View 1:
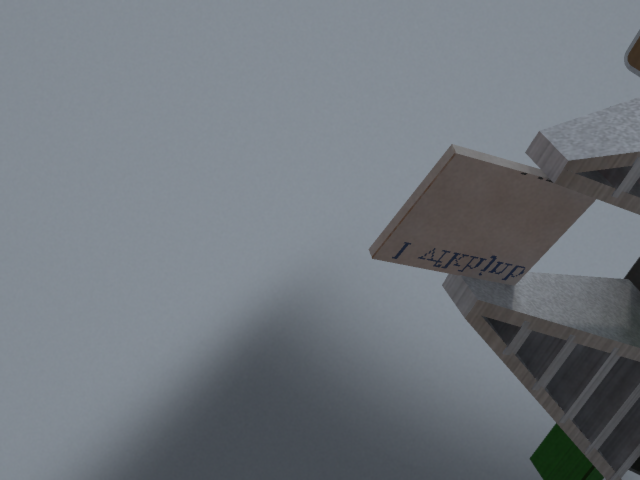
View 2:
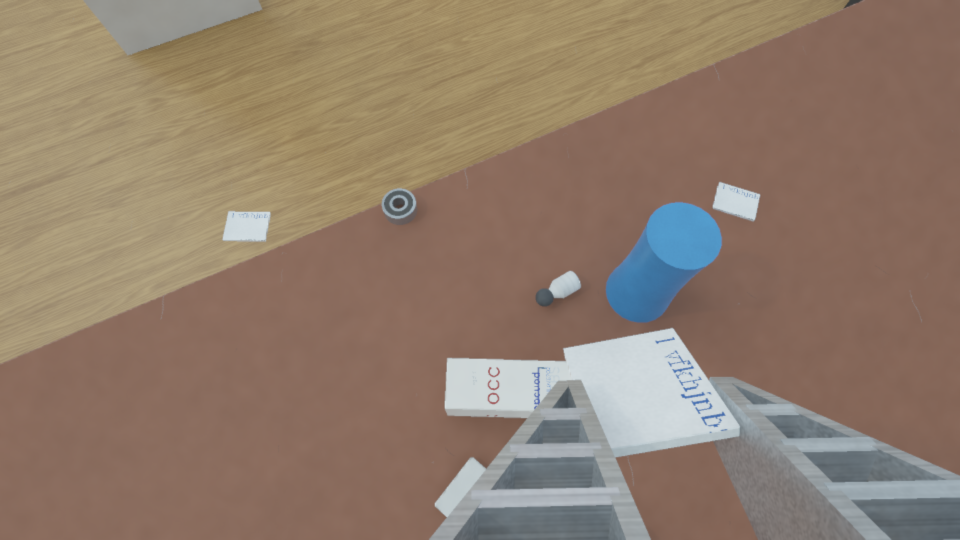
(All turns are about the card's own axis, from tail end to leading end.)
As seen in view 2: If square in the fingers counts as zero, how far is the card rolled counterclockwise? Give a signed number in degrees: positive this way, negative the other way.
11
